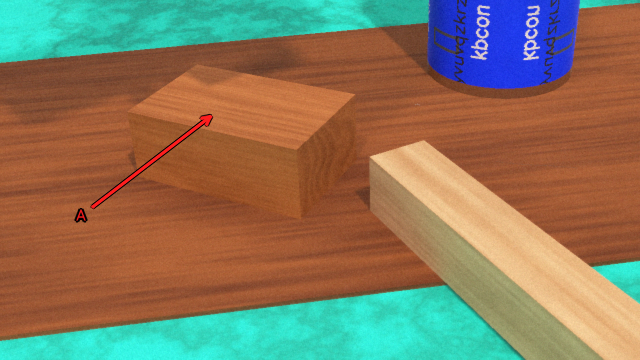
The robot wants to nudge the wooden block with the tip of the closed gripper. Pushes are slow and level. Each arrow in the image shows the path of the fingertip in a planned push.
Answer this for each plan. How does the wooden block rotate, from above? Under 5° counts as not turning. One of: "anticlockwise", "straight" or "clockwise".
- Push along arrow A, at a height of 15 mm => clockwise
